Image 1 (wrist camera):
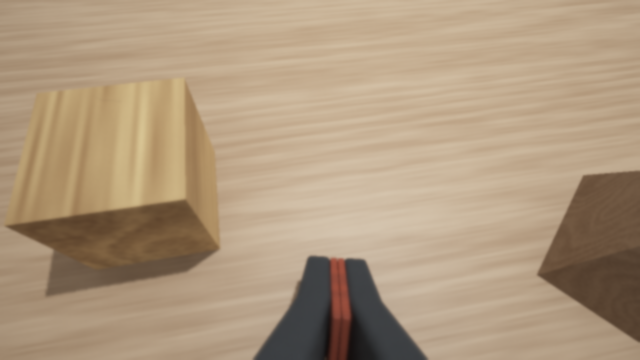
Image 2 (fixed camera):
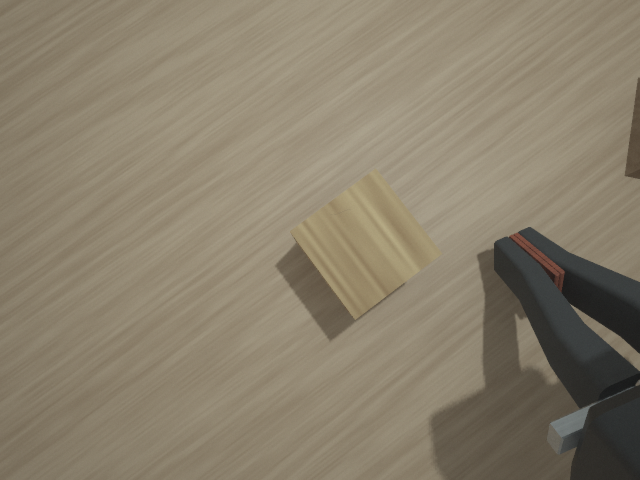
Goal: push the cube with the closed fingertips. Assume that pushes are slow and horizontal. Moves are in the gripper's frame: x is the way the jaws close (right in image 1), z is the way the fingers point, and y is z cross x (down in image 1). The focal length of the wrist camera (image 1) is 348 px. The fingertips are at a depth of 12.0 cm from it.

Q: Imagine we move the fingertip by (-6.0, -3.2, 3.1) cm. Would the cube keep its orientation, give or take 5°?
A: No.

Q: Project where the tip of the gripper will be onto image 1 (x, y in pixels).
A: (190, 163)

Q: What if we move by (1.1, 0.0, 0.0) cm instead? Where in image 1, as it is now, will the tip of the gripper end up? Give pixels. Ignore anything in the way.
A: (366, 287)
